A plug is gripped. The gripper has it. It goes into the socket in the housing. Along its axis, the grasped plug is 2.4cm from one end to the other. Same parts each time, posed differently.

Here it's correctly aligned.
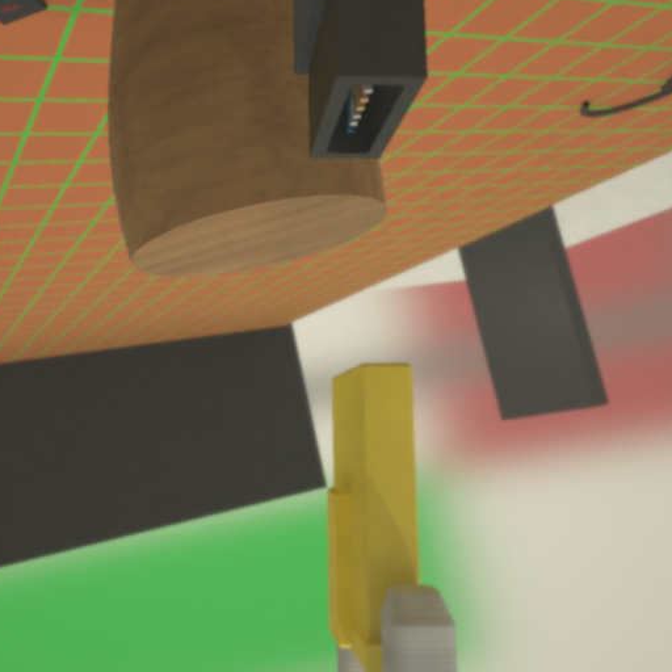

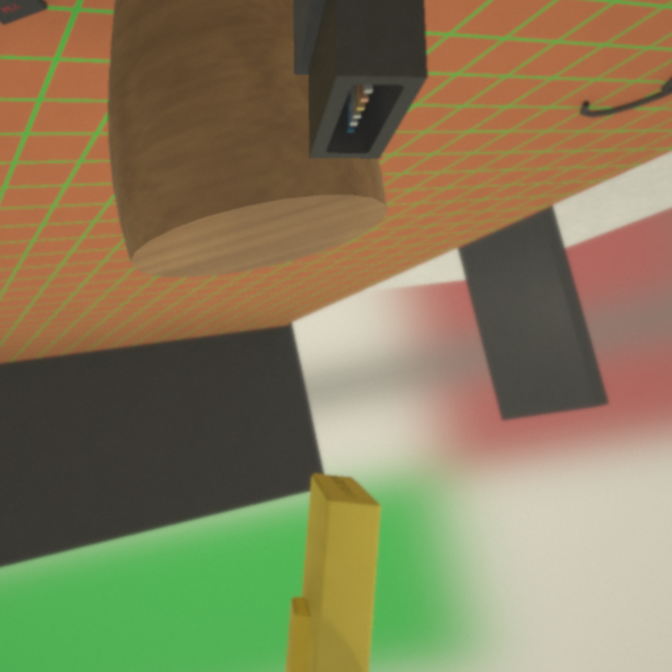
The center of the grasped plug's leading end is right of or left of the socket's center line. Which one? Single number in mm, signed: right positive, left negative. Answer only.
-2.6

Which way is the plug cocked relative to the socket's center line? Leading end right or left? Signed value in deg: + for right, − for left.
5.7
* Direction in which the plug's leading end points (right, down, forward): [0.09, -0.99, 0.11]

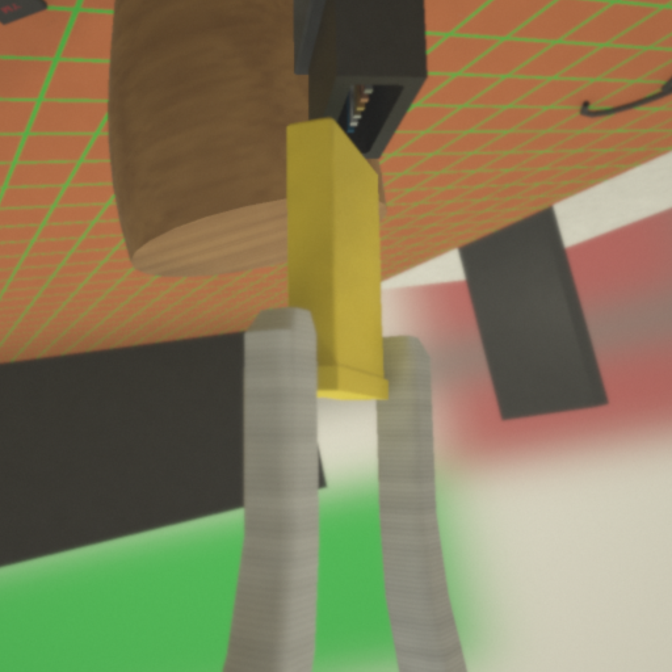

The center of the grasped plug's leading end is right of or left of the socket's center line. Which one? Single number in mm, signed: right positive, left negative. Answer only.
-2.6

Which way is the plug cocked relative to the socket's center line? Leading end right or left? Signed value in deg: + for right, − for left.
0.0

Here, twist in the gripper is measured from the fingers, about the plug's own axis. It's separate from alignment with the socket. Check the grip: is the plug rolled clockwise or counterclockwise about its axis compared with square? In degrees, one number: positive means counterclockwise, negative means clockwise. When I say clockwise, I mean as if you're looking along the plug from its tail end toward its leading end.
-12.7
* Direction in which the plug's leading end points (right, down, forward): [0.00, -0.98, 0.18]

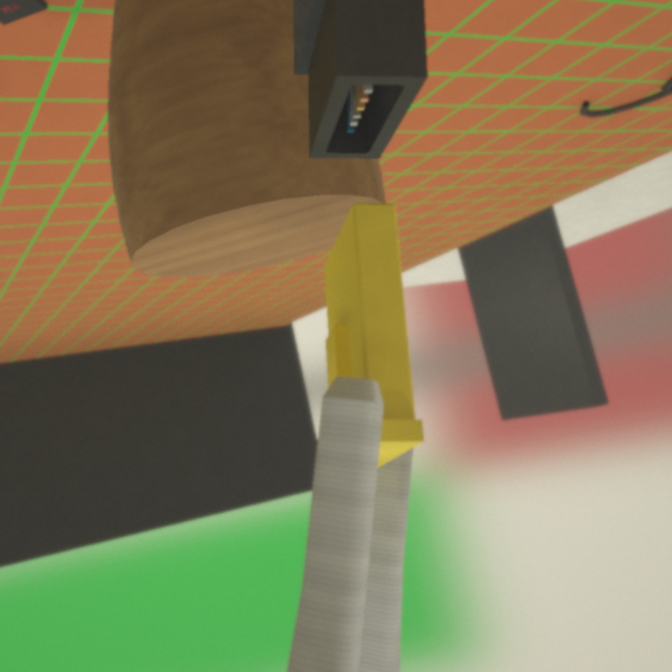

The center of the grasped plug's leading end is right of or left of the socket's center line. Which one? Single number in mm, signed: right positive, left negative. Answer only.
-0.8

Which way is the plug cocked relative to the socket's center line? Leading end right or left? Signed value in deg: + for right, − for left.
-2.6

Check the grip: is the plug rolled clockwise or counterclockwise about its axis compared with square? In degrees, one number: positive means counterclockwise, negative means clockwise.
-23.8
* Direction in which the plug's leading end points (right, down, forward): [-0.01, -0.94, 0.34]

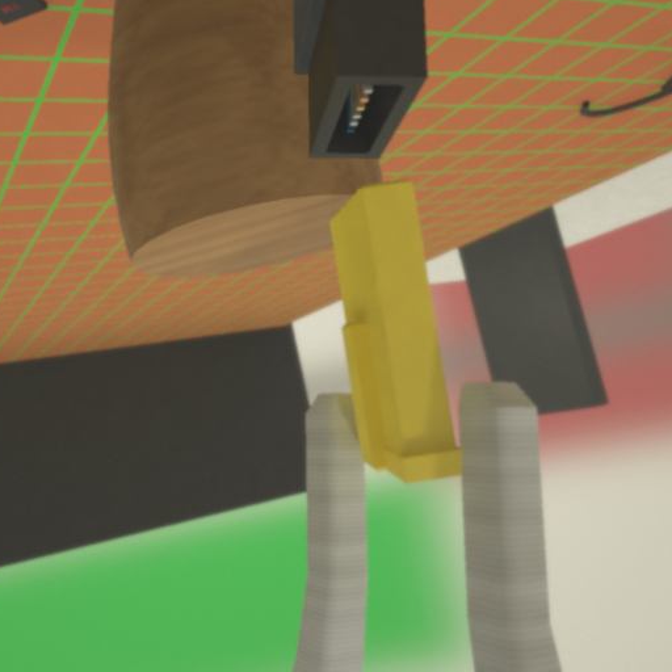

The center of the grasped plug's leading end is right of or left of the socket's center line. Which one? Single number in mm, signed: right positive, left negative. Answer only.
0.3

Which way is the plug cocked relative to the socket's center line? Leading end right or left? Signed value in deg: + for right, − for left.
-7.5

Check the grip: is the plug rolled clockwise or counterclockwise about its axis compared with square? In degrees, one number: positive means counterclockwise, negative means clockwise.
28.3
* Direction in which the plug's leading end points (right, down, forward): [-0.15, -0.99, 0.07]

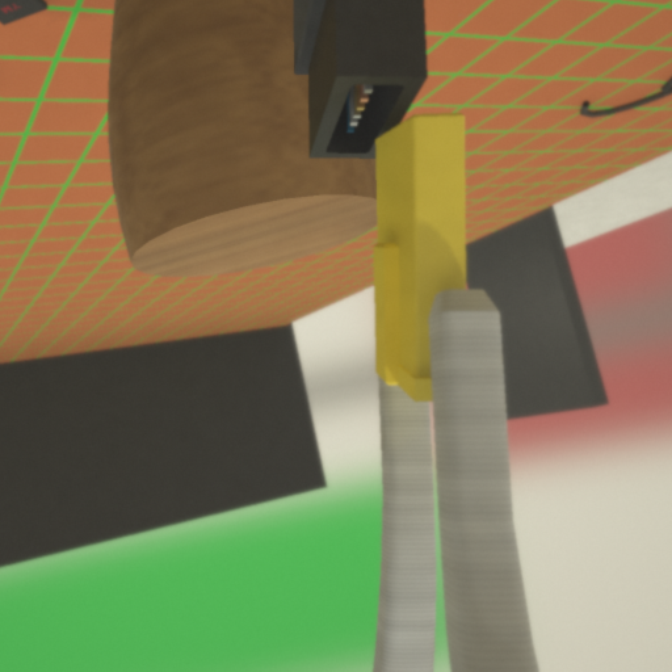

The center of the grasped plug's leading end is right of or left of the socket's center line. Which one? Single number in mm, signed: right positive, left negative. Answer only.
5.2

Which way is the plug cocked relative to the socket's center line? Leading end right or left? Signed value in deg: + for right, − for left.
0.9

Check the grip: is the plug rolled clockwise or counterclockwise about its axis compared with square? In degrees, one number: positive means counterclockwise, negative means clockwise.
0.3
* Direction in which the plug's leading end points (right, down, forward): [-0.03, -1.00, -0.09]

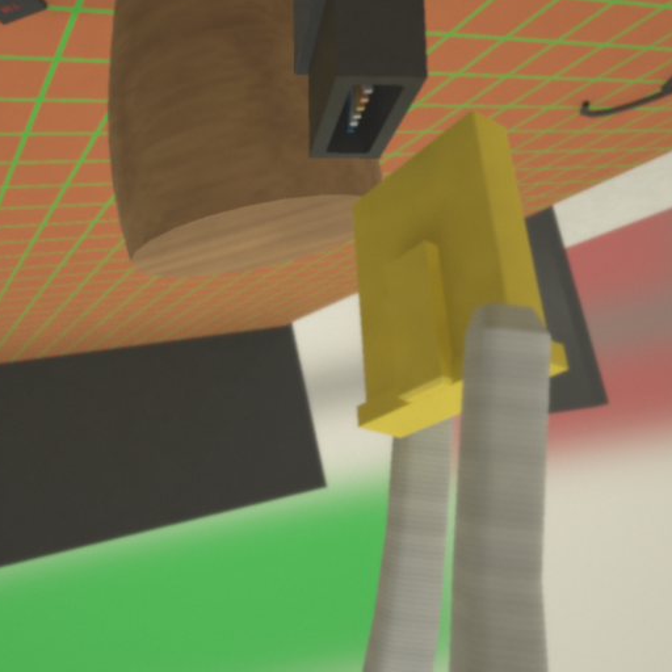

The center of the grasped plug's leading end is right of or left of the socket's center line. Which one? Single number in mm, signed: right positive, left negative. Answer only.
5.9

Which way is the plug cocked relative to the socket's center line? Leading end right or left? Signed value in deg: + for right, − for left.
-3.2

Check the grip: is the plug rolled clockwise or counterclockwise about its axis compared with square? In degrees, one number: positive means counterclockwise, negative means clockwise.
-29.3
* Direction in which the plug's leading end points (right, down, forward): [0.02, -0.87, 0.50]

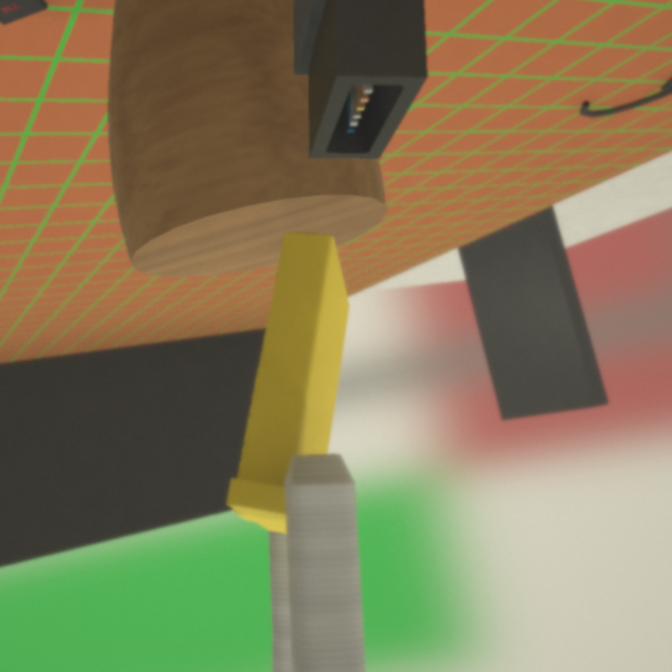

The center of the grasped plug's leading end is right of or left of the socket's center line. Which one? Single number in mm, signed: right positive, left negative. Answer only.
-4.3

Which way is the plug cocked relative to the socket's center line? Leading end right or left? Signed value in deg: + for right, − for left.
9.1

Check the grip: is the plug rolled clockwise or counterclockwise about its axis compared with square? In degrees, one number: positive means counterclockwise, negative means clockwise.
16.3
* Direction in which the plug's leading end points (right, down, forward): [0.19, -0.92, 0.35]
